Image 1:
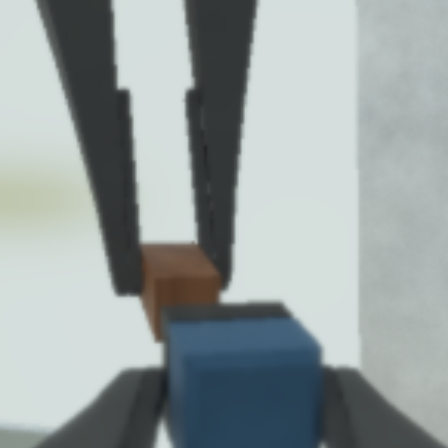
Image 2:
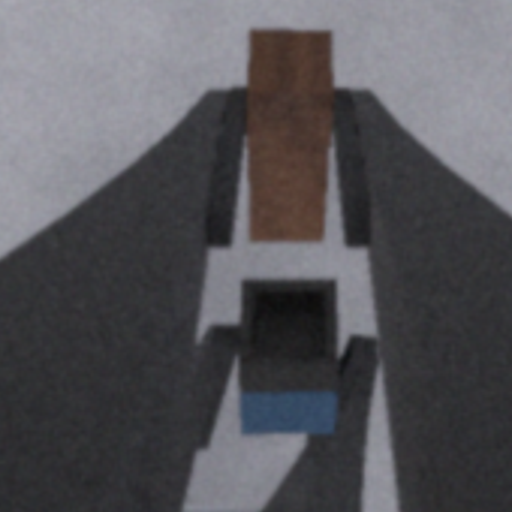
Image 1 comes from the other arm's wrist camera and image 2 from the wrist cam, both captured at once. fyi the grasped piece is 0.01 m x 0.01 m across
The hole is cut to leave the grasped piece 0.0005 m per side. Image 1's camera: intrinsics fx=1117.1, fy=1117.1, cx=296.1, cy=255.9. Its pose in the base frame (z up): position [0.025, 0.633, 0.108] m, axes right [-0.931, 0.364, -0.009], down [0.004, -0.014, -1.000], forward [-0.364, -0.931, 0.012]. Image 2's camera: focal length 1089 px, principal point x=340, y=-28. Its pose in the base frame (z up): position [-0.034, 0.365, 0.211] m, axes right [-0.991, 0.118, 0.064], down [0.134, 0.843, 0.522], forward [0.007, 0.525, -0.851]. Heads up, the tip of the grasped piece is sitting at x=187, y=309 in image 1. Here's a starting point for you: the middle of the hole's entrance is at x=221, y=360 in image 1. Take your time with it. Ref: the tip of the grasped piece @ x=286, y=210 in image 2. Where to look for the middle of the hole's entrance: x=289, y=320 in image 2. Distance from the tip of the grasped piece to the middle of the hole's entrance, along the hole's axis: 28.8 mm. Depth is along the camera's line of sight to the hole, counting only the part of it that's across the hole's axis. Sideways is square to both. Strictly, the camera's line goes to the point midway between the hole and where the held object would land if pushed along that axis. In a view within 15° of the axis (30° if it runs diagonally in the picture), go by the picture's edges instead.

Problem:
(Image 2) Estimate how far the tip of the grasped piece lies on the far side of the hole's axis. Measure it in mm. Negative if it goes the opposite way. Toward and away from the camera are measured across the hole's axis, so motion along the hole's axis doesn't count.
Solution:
0.1
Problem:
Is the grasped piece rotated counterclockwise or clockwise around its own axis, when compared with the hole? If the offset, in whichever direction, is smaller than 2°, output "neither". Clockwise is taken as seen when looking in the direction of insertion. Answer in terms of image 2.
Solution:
neither
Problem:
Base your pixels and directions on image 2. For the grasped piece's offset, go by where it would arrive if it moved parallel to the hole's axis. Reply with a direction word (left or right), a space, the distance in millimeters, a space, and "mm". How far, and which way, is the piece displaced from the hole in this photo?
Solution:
left 0.6 mm
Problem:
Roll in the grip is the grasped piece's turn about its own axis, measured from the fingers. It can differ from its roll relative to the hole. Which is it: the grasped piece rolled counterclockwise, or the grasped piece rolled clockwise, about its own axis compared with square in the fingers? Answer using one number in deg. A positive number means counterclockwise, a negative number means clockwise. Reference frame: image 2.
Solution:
0
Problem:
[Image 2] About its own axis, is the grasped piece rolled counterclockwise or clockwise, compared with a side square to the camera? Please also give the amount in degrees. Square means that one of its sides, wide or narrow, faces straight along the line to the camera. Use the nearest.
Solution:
Counterclockwise, 1°
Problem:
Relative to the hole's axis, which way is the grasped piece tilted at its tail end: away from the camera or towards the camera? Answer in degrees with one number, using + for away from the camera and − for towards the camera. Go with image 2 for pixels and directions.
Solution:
0
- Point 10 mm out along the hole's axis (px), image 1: x=209, y=340
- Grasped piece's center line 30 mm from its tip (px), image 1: x=167, y=270
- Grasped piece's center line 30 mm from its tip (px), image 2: x=290, y=60
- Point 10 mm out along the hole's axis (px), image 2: x=289, y=285
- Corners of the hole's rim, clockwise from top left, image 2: x=254, y=288, x=324, y=288, x=325, y=353, x=252, y=354
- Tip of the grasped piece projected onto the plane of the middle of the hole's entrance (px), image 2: x=285, y=319
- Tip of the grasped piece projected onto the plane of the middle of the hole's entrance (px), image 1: x=216, y=361
